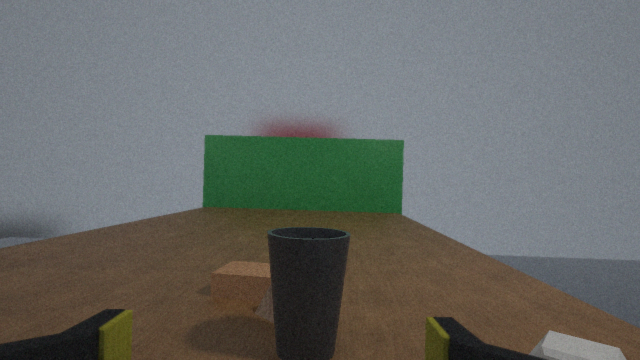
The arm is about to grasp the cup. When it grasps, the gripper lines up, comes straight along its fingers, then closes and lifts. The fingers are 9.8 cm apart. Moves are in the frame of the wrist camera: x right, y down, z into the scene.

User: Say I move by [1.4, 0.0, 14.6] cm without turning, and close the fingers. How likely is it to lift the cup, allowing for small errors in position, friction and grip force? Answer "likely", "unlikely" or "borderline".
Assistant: unlikely
